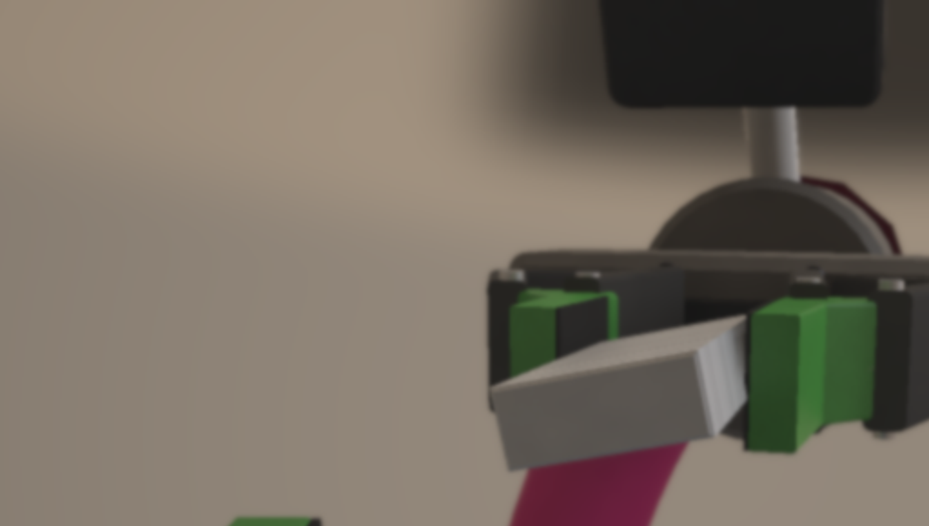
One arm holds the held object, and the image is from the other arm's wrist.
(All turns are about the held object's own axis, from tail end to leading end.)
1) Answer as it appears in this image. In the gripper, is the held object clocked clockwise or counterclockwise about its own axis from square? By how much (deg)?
12° counterclockwise

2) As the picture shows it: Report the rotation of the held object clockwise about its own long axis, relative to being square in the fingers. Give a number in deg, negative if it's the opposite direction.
-12

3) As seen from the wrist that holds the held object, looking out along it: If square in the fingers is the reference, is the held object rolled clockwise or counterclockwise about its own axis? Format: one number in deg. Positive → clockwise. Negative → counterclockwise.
12

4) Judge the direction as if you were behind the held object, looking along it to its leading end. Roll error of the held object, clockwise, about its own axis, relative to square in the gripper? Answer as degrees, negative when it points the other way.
12
